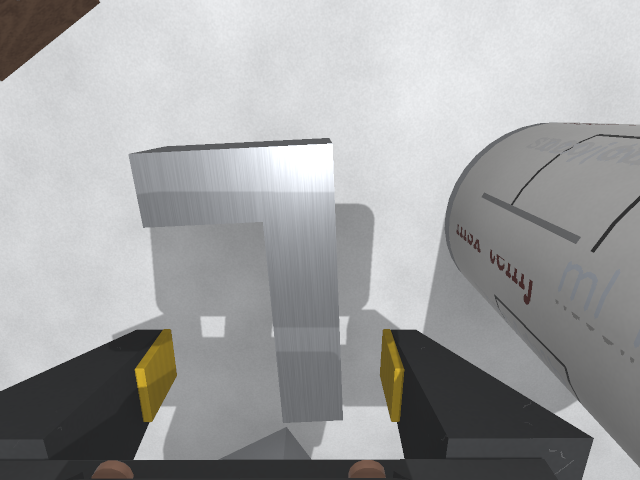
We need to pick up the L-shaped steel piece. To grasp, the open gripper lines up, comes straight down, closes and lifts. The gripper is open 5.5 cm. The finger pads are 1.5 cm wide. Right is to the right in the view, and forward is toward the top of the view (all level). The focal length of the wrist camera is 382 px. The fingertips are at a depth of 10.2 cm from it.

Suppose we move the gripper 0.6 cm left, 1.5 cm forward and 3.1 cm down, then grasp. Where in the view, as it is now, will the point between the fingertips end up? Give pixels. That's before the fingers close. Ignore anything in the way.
(266, 260)

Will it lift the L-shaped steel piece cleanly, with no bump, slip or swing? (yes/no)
yes
